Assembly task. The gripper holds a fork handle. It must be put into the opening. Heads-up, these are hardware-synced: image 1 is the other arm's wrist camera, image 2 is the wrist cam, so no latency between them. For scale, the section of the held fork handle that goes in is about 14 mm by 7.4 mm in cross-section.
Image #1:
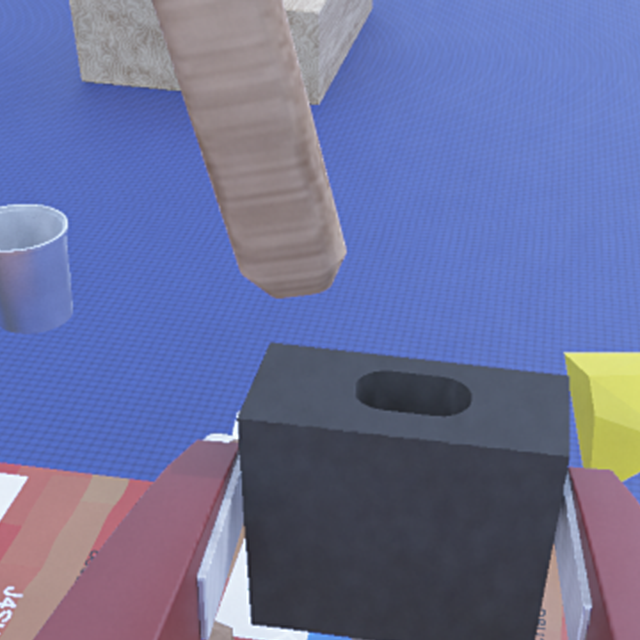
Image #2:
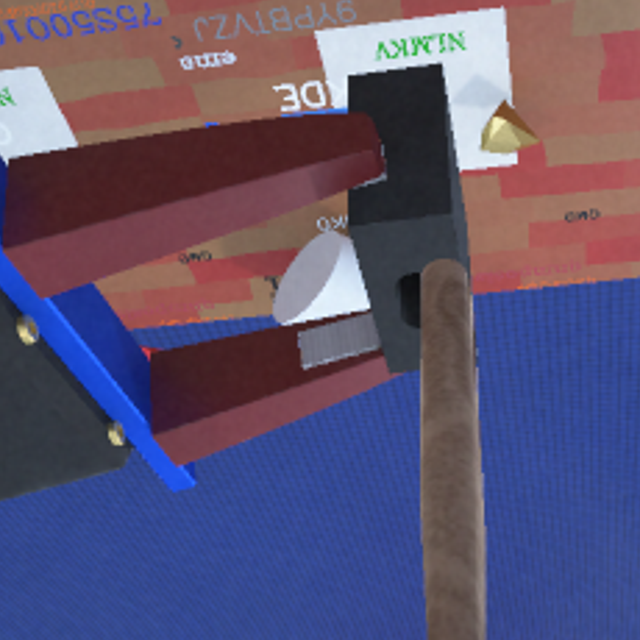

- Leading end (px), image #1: (300, 287)
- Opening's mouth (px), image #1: (412, 392)
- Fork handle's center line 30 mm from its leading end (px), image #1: (232, 53)
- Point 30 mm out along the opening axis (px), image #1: (426, 174)
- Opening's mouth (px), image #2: (421, 301)
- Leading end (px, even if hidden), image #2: (447, 281)
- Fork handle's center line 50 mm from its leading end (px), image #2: (452, 500)
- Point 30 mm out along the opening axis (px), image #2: (427, 439)
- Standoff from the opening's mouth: 10.1 mm
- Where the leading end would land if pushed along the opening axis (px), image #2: (444, 235)
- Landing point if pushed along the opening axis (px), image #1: (302, 353)
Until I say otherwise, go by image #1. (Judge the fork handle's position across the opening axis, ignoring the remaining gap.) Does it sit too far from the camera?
Yes.
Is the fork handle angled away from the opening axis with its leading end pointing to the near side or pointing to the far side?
Near side
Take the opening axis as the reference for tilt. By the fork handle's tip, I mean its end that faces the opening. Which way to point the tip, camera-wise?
Away from the camera.
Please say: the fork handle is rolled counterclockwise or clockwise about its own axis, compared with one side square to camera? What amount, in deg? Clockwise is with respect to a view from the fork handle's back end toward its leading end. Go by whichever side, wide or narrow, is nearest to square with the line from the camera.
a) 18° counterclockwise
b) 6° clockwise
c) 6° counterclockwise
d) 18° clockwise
d
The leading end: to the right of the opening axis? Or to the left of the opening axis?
Left
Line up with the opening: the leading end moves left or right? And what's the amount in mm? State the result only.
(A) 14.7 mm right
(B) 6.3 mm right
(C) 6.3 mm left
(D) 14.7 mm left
A
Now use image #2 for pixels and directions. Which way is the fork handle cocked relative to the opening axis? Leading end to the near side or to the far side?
Far side
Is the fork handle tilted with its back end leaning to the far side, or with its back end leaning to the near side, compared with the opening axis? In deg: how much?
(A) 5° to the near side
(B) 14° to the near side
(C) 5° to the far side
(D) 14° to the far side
B
